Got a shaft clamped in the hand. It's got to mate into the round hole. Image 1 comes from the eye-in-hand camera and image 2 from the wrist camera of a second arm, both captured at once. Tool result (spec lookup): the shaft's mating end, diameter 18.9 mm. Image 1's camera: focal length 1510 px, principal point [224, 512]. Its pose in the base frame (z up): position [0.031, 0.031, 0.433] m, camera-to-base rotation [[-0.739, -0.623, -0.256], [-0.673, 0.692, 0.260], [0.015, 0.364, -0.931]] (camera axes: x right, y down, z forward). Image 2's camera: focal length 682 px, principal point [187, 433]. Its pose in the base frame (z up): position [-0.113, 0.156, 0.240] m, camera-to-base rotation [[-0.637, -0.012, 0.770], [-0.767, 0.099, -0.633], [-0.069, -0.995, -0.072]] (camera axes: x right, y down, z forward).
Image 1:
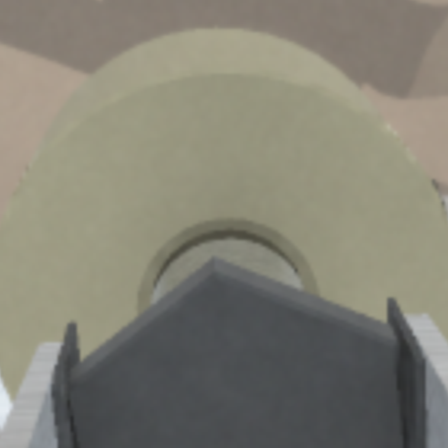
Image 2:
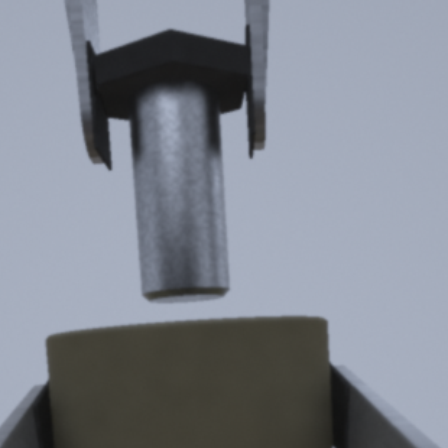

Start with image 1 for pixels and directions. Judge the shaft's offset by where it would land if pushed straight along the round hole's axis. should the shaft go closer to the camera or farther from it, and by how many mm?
farther from the camera, 1 mm
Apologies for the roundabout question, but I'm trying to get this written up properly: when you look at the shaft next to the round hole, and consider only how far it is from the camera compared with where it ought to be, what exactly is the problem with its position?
It's too close to the camera
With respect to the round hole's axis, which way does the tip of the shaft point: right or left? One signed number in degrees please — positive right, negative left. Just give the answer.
0
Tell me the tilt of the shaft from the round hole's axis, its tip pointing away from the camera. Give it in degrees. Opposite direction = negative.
0
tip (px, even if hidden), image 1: [229, 314]
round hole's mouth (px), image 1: [228, 309]
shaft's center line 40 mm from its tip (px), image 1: [240, 431]
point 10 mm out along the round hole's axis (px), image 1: [230, 332]
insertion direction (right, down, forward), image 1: [-0.02, -0.39, 0.92]
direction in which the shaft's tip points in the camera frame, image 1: [-0.02, -0.39, 0.92]
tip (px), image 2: [186, 299]
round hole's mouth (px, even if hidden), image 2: [188, 328]
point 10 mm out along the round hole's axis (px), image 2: [184, 280]
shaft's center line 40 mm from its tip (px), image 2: [173, 103]
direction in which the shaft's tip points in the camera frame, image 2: [0.06, 0.99, 0.11]
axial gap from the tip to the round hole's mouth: 6 mm
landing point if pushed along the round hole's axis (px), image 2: [188, 329]
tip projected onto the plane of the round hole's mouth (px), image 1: [227, 300]
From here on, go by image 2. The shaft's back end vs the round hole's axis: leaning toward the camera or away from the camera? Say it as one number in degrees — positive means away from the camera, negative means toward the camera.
0
